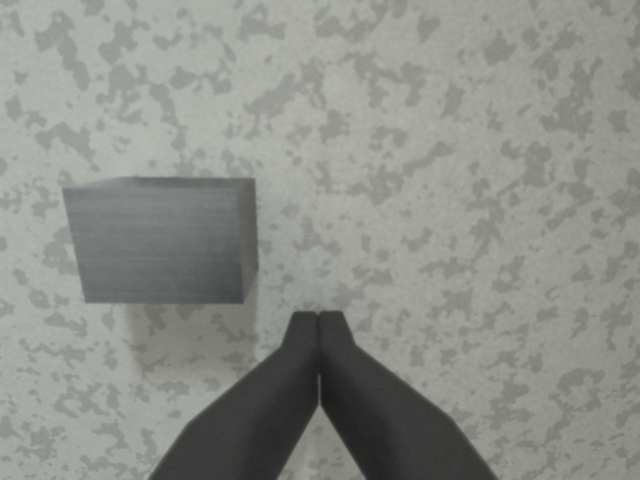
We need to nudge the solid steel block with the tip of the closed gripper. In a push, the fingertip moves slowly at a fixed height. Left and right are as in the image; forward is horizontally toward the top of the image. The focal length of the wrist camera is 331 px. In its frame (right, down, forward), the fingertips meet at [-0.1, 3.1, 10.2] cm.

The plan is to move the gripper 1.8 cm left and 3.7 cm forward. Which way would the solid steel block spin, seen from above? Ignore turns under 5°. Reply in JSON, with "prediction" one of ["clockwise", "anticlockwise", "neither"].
{"prediction": "anticlockwise"}
